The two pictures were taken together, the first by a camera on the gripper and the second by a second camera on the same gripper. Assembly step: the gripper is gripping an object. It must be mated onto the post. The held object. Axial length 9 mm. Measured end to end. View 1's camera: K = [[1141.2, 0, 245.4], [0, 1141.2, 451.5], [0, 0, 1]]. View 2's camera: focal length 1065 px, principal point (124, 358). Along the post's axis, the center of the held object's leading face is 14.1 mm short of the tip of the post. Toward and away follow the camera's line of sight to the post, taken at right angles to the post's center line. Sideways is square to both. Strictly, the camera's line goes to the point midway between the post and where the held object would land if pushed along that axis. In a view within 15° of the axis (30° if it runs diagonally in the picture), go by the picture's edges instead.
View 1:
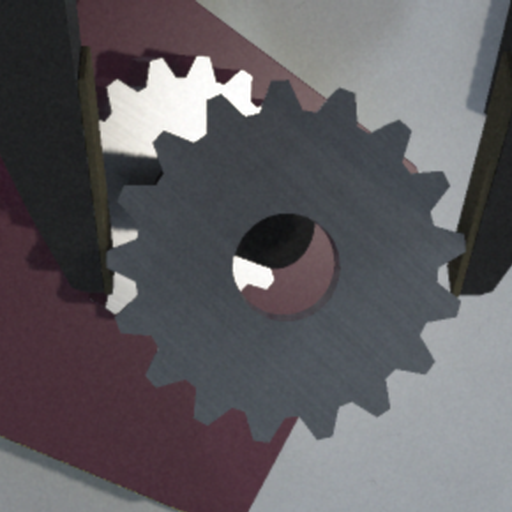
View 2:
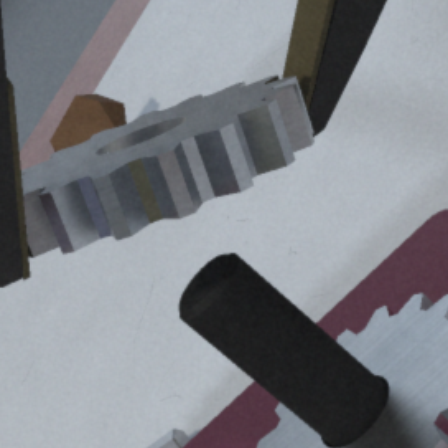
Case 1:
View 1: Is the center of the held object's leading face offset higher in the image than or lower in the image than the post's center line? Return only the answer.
Lower
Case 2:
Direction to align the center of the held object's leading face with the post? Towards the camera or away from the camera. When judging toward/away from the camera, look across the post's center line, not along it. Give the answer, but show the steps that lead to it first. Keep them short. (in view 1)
View 1: leading end at (283, 263), post at (282, 228)
View 2: leading end at (160, 189), post at (203, 282)
Let g be the gap along the axis, d the offset away from view 1's camera, and s the offset downward in view 1
s ≈ 5.1 mm
In view 1 it looks 1.7 mm out along the axis: 0.52 g + 0.85 d - 0.02 s = 1.7
In view 2 it looks 14.9 mm out along the axis: 0.95 g + 0.02 d + 0.31 s = 14.9
Solving: g = 14.2 mm, d = -6.5 mm
Final answer: Away
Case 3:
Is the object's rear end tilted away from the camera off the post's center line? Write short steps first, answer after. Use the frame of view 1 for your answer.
If it were straight, the object would be seen about 32° from end-on
It's seen about 5° from end-on
Its rear end leans 32 - 5 = 27° towards the camera, so its leading end points away from the camera
Final answer: No
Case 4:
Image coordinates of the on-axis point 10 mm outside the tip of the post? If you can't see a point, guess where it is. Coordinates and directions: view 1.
(314, 238)
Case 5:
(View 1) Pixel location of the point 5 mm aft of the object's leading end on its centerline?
(285, 266)
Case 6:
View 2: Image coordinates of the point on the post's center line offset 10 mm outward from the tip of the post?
(157, 243)
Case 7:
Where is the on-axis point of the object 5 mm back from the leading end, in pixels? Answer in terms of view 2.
(149, 160)
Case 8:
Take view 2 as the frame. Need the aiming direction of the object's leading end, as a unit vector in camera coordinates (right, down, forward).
[0.35, 0.88, 0.31]
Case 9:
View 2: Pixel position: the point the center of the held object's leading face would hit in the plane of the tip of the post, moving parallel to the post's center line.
(223, 244)
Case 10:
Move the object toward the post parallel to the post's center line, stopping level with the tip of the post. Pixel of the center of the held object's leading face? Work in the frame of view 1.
(239, 248)
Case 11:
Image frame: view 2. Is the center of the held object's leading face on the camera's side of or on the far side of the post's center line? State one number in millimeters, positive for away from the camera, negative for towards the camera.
+4.9
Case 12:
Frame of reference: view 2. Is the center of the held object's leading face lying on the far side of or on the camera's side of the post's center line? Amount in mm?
Far side, 4.9 mm
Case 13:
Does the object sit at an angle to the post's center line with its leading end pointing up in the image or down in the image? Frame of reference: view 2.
Down
